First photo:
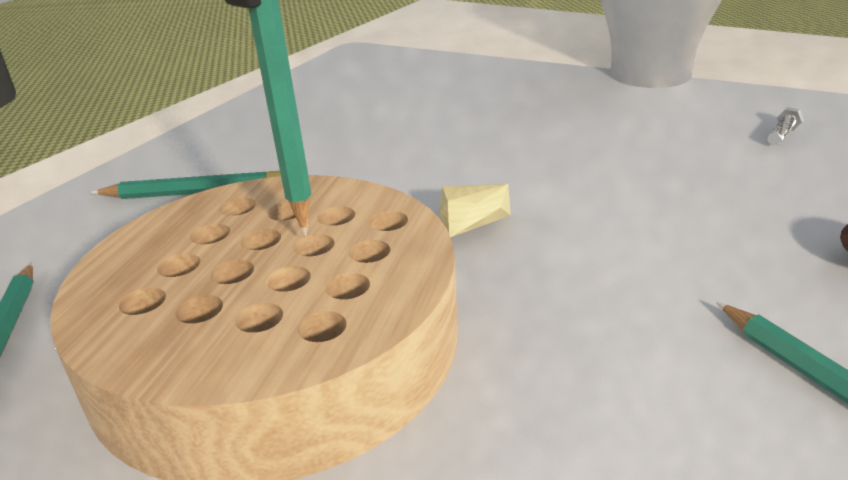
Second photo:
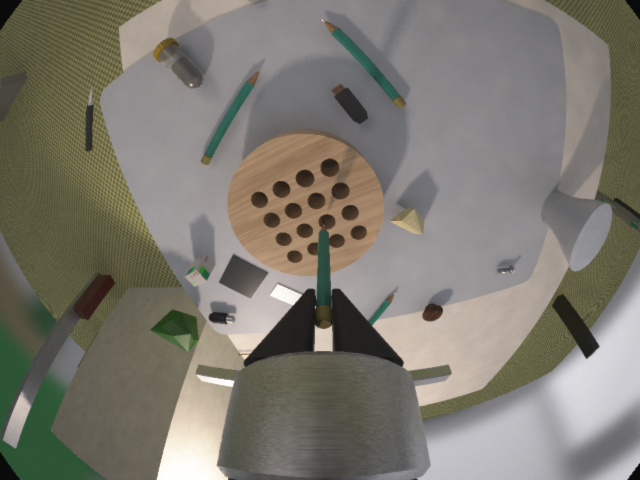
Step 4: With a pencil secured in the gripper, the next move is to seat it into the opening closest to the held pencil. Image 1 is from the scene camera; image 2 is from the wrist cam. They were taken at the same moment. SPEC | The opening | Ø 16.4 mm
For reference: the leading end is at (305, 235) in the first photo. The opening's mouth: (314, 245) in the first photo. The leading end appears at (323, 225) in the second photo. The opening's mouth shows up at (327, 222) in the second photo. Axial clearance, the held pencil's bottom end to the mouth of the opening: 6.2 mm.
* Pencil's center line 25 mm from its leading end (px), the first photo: (295, 177)
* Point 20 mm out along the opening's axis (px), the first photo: (306, 201)
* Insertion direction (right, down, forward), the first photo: [0.06, 0.85, 0.53]
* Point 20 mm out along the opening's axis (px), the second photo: (327, 232)
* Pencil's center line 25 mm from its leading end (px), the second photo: (323, 239)
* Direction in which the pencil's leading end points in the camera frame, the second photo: [0.00, -0.54, 0.84]
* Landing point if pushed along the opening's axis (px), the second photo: (323, 221)
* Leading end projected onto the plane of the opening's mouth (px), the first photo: (307, 248)
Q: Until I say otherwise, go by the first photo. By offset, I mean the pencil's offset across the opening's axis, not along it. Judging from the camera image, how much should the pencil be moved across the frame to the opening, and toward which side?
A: 3 mm toward the right
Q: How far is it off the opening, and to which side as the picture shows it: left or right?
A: 3 mm to the left
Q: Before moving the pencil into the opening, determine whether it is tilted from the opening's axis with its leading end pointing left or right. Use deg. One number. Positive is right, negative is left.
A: 0
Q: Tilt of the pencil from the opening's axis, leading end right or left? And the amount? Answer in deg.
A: 0 deg
